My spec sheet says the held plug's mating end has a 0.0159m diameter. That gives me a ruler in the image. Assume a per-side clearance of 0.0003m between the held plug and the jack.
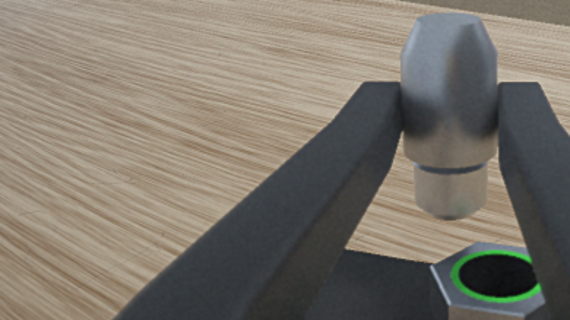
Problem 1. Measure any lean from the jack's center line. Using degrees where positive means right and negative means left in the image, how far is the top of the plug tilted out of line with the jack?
-2.1°
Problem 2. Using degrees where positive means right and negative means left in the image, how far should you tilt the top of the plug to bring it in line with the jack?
2.1°
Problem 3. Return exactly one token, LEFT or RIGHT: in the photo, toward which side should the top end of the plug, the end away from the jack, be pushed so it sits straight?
RIGHT
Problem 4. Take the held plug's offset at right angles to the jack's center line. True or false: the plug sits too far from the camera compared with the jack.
True
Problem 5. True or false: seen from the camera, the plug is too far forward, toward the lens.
False
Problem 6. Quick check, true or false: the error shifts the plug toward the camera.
False
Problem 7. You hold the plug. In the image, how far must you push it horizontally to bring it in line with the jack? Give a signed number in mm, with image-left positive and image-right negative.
-10.5 mm
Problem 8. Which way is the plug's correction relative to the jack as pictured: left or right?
Right
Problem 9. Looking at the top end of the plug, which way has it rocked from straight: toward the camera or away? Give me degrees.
Away from the camera, 2.4°
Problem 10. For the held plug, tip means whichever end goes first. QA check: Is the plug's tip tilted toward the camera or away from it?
The tip is tilted 2.4° toward the camera.
